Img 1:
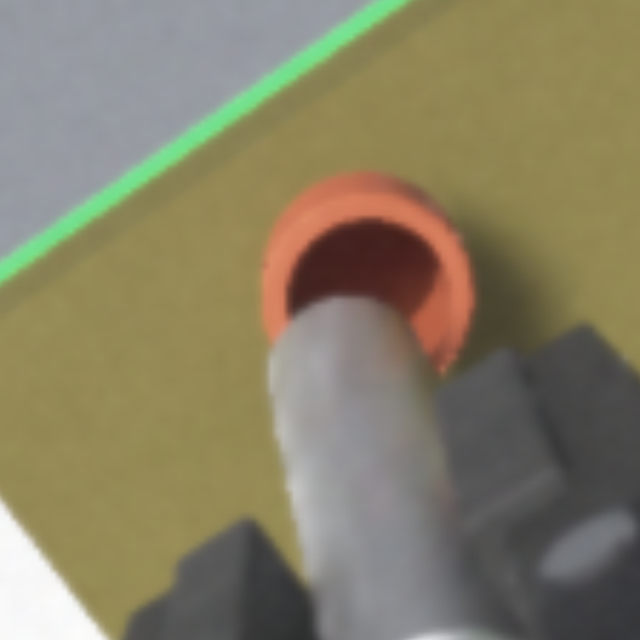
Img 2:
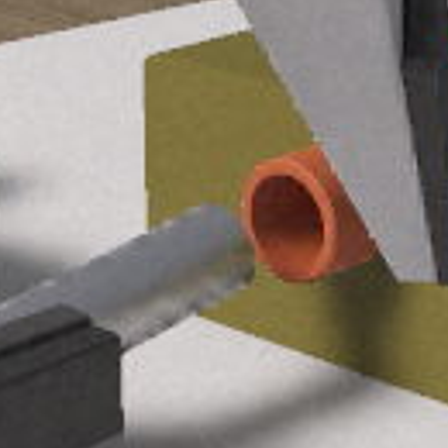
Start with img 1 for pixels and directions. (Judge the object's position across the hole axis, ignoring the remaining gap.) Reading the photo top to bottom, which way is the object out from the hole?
Toward the bottom
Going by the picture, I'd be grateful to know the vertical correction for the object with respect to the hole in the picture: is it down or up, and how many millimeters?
Up, 4.2 mm
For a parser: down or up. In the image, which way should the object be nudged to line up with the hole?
up
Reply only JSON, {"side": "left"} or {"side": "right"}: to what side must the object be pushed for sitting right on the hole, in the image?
{"side": "right"}
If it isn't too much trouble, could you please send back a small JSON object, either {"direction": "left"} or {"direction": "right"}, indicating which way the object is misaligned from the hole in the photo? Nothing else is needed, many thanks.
{"direction": "left"}
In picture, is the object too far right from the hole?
No
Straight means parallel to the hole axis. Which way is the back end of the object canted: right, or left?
It's canted right.
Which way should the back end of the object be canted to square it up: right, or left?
It should be canted left.
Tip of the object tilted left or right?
Left
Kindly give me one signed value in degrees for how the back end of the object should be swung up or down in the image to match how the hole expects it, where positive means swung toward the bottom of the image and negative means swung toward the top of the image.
-4.0°
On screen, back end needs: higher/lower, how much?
Higher, 4.0°
